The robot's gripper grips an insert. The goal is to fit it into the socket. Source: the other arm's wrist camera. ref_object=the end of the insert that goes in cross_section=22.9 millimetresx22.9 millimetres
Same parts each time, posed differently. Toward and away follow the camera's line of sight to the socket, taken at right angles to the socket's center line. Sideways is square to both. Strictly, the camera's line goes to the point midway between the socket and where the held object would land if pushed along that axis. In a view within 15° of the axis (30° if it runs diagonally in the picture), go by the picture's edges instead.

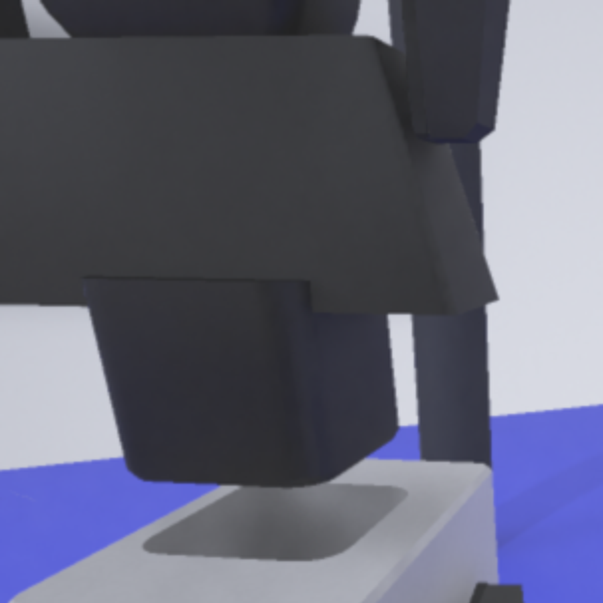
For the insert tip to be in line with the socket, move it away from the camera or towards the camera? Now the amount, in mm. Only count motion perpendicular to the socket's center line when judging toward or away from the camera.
0.0 mm
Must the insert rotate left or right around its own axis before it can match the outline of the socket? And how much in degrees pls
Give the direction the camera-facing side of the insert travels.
0 degrees
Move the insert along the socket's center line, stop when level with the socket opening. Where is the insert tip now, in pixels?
(287,515)

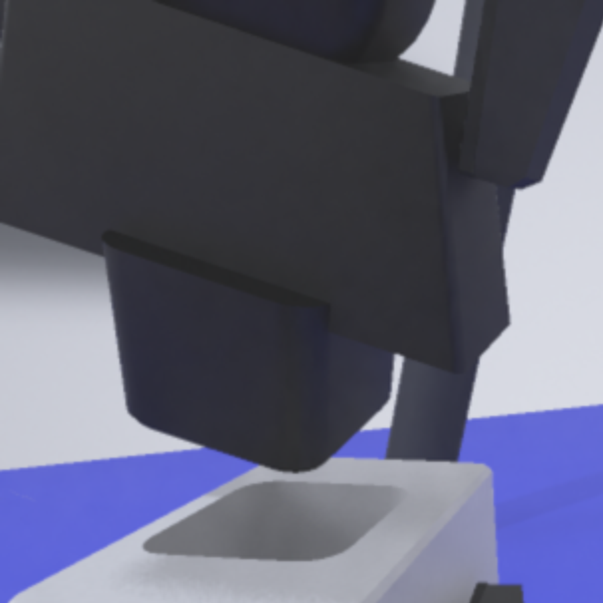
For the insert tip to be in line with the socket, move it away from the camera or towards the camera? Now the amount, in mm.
towards, 6.5 mm
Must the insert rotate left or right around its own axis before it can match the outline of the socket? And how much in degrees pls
right, 2 degrees
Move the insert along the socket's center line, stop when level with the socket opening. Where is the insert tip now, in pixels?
(285,498)

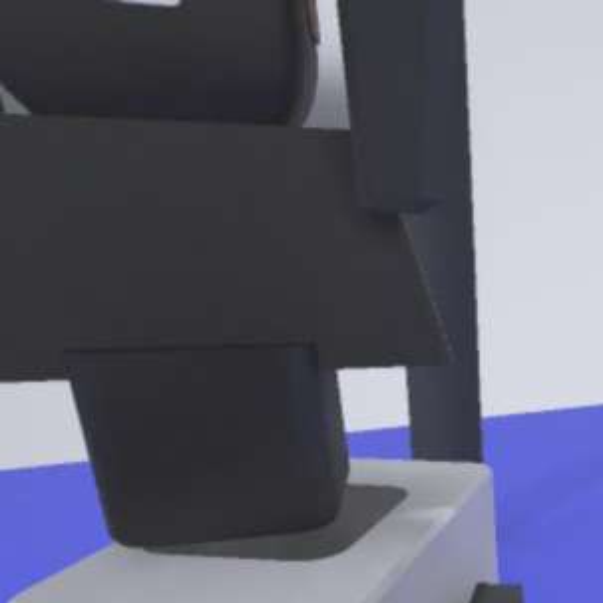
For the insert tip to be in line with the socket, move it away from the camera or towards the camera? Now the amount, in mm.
towards, 3.0 mm
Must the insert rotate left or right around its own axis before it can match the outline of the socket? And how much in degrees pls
left, 22 degrees
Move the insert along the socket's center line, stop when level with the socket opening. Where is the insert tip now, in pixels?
(247,513)
